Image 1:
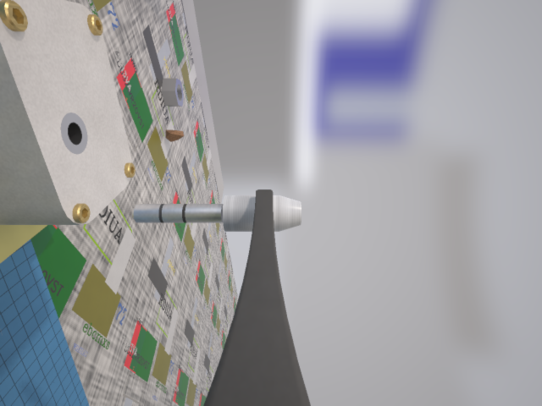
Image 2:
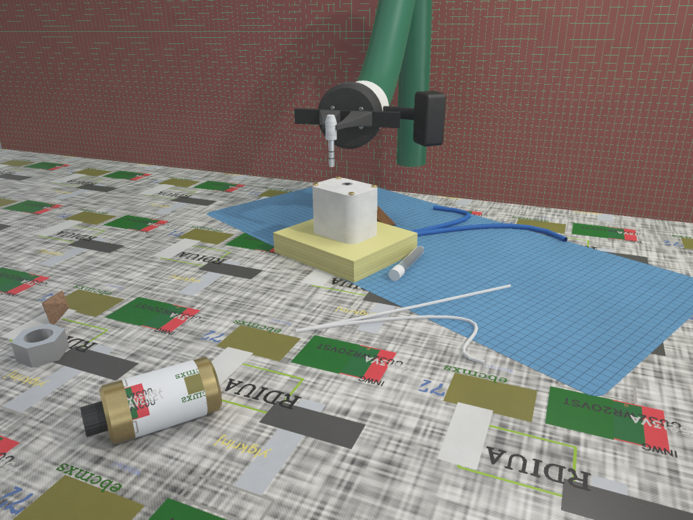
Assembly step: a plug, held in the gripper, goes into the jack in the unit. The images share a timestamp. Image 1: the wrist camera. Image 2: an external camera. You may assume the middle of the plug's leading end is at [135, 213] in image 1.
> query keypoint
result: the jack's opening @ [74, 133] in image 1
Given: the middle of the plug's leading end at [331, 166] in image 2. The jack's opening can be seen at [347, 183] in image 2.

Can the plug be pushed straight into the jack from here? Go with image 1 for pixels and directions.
No. Move the plug 25.0 mm toward the top of the picture and 7.1 mm toward the viewer. Then slide it straight in.
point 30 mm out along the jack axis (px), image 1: [174, 133]
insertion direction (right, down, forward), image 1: [-1.00, 0.00, 0.00]
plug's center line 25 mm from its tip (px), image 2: [331, 143]
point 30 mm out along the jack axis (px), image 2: [347, 155]
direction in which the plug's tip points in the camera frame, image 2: [0.01, 0.92, 0.40]
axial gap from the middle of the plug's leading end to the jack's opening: 13.8 mm
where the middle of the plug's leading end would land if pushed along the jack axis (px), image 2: [331, 179]
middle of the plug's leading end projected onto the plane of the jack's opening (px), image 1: [93, 213]
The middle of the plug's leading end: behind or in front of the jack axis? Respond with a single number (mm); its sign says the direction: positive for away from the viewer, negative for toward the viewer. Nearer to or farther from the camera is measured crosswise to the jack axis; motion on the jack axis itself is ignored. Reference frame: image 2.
20.1
